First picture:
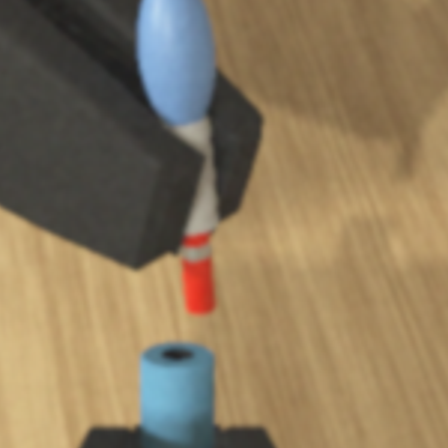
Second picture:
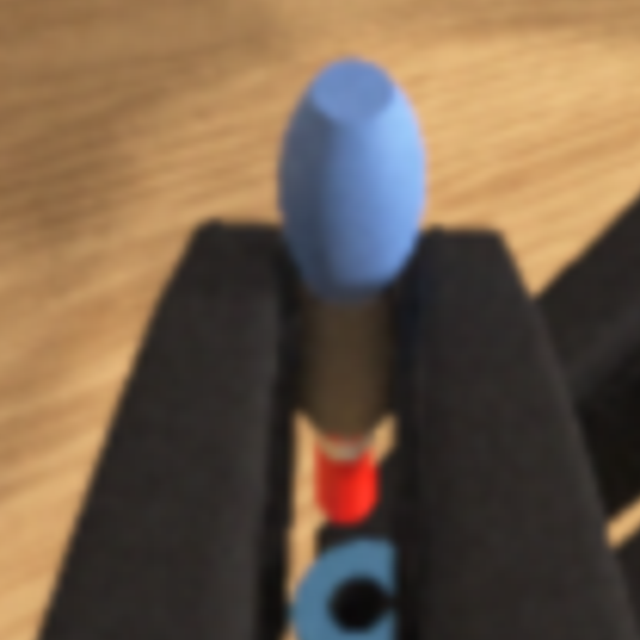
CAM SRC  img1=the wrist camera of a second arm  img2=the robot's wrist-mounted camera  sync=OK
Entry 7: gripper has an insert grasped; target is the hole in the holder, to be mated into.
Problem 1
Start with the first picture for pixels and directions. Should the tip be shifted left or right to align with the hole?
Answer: left
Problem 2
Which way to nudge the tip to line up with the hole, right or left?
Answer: left
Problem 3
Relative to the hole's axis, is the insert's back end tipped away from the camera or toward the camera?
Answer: toward
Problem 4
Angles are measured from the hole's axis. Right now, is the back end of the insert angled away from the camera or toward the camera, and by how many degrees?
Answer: Toward the camera, 9 degrees
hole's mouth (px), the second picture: [358, 604]
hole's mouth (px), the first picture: [177, 354]
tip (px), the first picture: [201, 308]
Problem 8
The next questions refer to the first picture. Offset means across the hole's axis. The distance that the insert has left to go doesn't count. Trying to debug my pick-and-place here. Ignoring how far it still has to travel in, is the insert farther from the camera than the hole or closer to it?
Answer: Closer
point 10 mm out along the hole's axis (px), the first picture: [177, 280]
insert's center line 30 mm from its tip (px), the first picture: [179, 78]
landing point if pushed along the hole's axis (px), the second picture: [359, 552]
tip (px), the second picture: [342, 498]
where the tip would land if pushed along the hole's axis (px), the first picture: [200, 361]
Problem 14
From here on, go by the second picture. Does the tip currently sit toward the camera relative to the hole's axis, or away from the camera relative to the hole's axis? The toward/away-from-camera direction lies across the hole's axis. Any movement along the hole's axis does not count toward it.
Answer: away
